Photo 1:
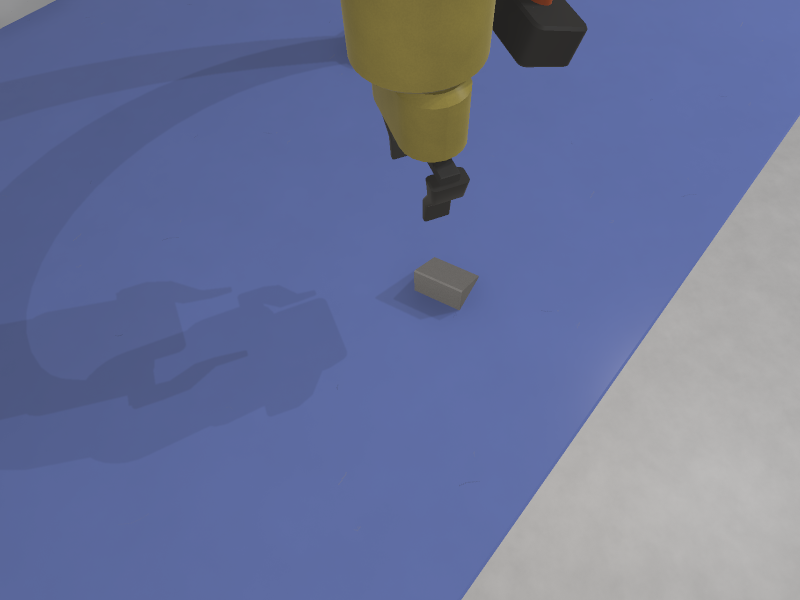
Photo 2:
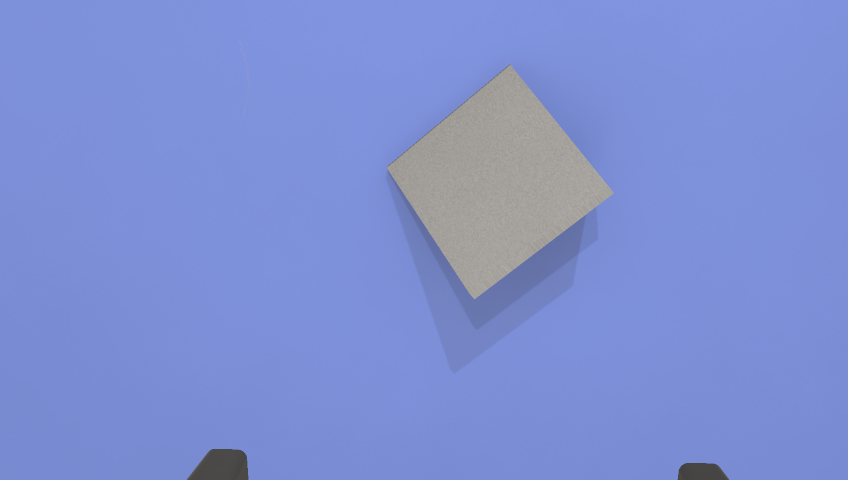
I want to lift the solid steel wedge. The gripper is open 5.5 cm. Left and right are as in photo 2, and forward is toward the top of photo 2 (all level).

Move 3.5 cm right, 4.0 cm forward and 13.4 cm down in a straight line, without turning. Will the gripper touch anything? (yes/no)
yes
